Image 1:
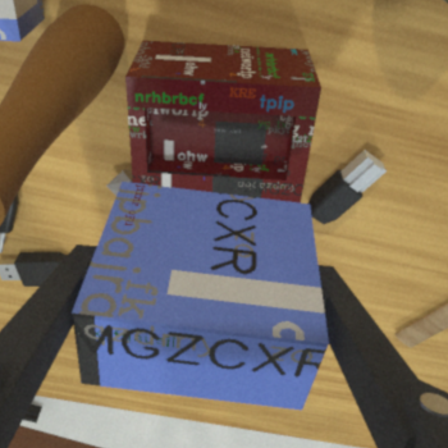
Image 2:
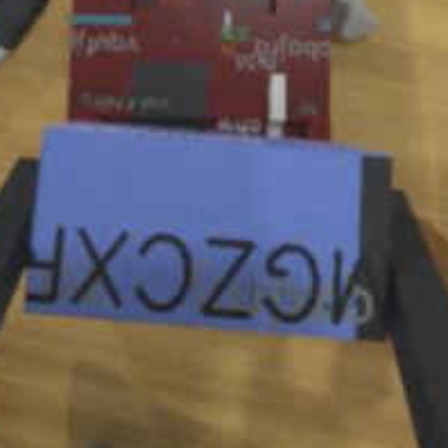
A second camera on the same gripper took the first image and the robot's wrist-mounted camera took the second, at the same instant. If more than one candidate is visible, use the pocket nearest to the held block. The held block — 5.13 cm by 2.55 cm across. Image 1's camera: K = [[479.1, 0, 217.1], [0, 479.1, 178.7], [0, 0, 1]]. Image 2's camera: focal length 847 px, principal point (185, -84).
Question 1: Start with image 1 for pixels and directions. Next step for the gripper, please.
Turn the held block 3 deg anticlockwise, as seen from its tail end. Then guide it straight in.

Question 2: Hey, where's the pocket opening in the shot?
(218, 145)

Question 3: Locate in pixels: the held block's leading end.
(211, 226)

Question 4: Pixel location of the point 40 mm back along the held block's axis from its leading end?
(197, 348)

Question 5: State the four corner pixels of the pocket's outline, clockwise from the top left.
(144, 107), (296, 116), (286, 180), (147, 172)

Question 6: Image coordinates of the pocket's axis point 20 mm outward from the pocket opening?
(216, 176)

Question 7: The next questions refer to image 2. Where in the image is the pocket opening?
(199, 174)

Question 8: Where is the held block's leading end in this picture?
(201, 198)

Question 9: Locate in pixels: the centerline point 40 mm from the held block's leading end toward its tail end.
(210, 228)

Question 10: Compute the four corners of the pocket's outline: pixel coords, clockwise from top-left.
(94, 115), (307, 120), (307, 235), (89, 229)

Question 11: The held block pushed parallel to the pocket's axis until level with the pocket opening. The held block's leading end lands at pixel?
(201, 173)

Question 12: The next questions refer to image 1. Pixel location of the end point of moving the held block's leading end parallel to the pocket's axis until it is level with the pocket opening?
(217, 146)

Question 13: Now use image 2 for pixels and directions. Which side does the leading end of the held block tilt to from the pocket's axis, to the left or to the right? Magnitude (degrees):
left, 2 deg

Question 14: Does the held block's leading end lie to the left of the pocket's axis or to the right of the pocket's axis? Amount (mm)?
0 mm
